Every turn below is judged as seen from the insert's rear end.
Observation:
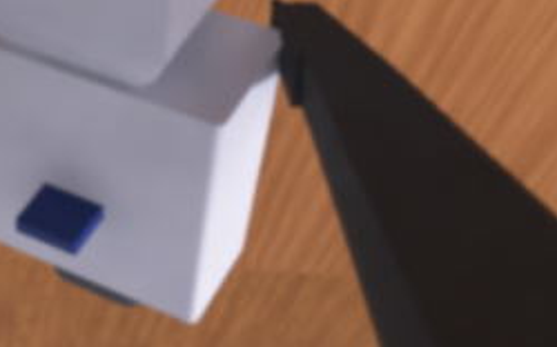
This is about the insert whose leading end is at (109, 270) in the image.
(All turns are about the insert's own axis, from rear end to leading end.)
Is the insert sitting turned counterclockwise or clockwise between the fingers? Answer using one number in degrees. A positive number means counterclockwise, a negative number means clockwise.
-30.1
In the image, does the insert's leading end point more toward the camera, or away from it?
Away
